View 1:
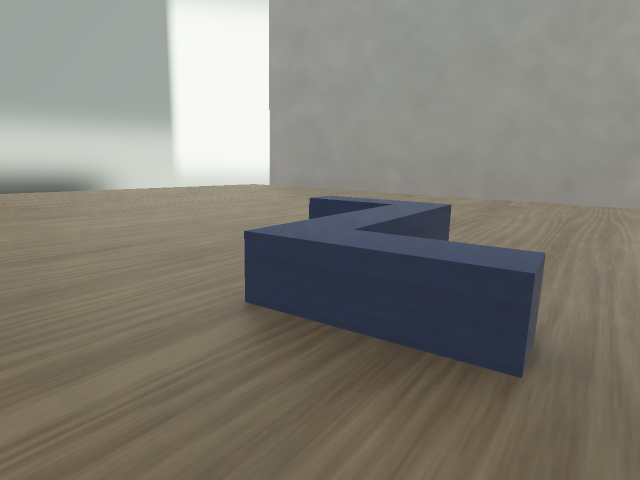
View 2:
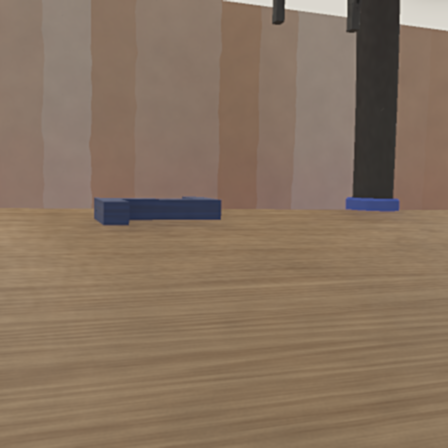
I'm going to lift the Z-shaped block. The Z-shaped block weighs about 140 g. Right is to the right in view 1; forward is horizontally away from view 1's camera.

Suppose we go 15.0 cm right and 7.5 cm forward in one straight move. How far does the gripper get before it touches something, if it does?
All the way
